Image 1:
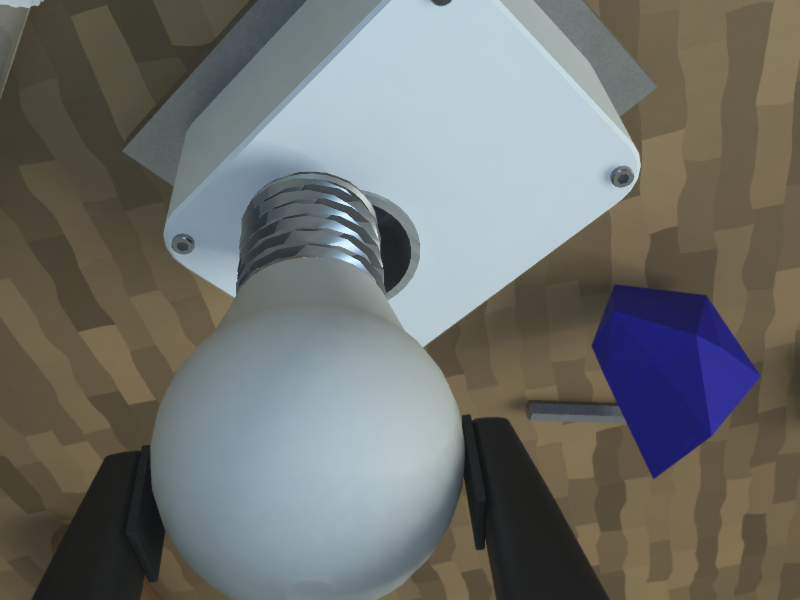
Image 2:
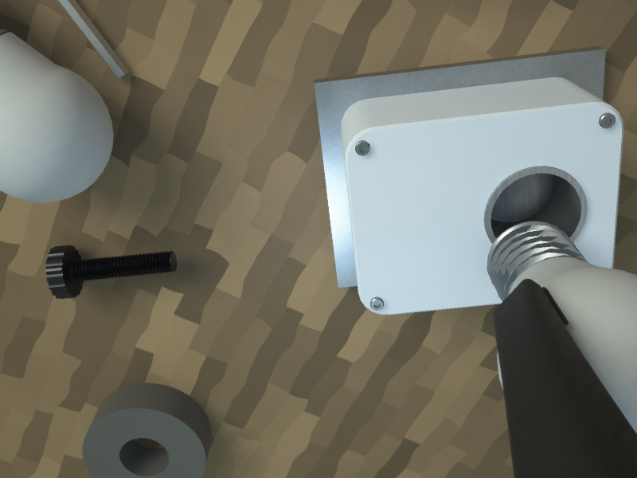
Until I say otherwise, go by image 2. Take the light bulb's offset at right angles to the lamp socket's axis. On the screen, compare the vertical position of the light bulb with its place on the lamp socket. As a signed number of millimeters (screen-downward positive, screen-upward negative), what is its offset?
+12 mm
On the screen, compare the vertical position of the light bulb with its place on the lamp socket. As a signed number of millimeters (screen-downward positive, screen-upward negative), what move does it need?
-12 mm
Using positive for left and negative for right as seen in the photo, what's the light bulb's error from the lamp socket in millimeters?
+2 mm
